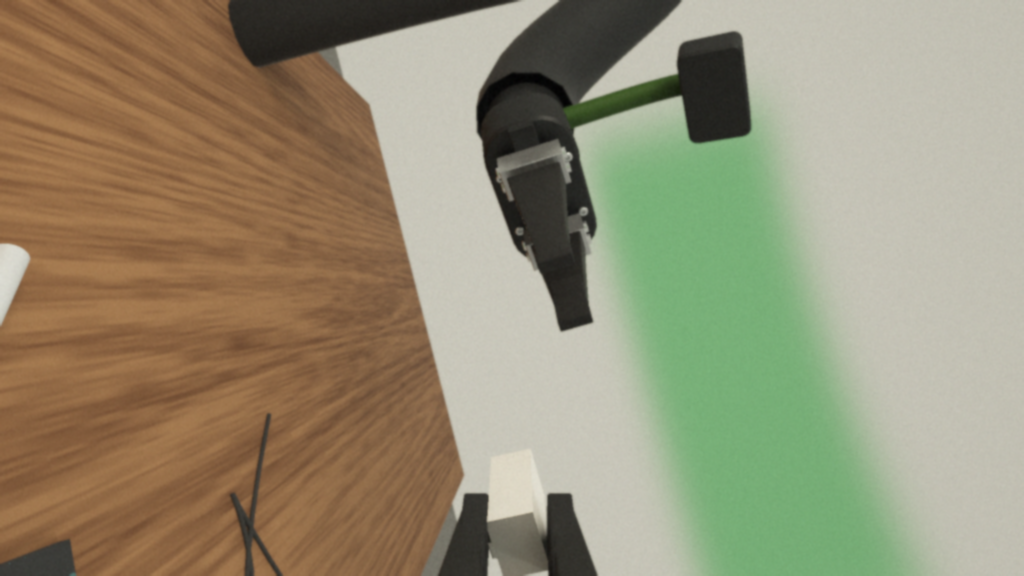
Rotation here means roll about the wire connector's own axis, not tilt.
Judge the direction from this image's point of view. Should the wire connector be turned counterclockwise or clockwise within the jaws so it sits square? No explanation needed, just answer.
Clockwise

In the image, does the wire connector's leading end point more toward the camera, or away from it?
Away
